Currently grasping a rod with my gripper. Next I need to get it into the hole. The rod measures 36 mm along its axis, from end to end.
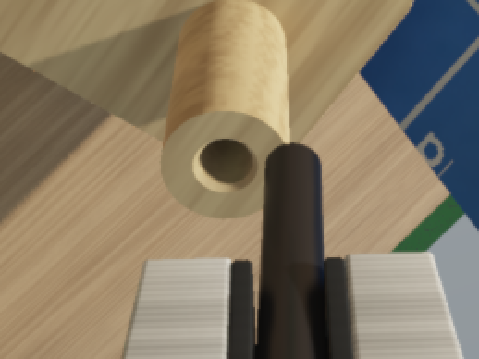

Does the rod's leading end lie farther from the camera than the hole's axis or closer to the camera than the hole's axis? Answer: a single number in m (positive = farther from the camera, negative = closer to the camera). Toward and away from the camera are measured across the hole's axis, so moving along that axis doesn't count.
-0.0057
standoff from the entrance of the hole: 0.0064 m
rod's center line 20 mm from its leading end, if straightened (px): (299,327)
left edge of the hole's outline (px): (198,165)
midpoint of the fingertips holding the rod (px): (288,285)
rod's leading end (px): (293,167)
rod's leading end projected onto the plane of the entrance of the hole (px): (291,127)
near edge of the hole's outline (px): (225,142)
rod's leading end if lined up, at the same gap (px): (223,206)
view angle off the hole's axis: 43 degrees
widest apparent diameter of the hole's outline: 54 px
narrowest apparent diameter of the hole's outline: 45 px
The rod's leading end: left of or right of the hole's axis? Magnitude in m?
right, 0.0083 m
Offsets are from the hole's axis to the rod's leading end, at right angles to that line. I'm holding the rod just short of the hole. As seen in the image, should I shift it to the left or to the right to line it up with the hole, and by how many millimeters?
To the left, 8.3 mm
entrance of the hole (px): (225,165)
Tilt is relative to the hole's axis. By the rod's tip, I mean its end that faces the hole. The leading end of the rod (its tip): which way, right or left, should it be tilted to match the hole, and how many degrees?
Left, 2°
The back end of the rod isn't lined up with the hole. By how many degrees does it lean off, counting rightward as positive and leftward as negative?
-2°
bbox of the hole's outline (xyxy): [198, 142, 252, 188]
